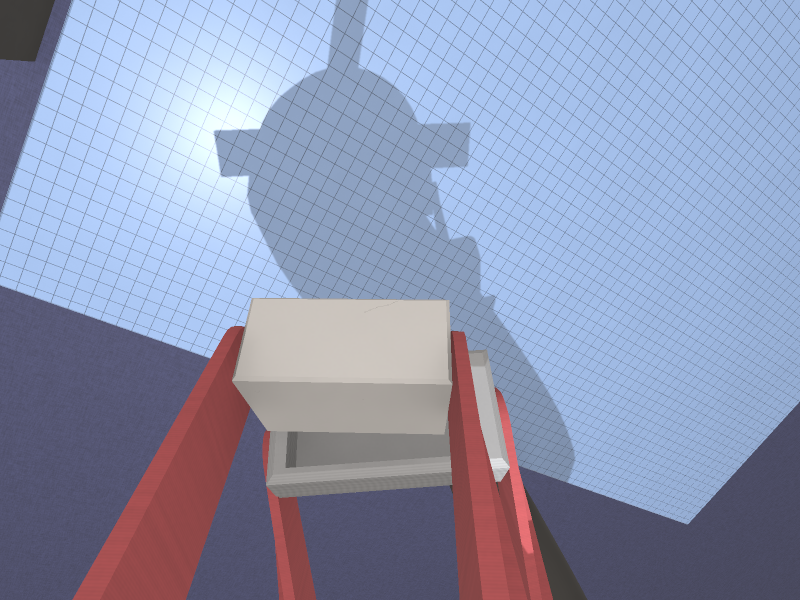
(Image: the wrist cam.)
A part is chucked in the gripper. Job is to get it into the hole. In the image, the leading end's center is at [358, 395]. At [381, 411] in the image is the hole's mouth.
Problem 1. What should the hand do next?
Turn the part 6 deg counterclockwise, as seen from its tail end. Shift the part 6 mm right. Then slide it straight in.
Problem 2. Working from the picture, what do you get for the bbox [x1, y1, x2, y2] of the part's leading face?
[271, 362, 441, 432]
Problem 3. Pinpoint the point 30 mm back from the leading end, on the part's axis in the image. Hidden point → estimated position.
[346, 342]
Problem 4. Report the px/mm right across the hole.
3.4
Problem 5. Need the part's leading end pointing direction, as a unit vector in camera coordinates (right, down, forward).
[0.02, 0.56, 0.83]
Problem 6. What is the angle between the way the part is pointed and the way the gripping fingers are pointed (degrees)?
70 deg
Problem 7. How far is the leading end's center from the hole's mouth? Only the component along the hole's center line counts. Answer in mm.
10 mm
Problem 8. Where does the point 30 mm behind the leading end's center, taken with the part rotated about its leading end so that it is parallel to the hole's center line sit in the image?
[349, 342]
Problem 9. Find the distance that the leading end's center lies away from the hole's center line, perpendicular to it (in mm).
6 mm
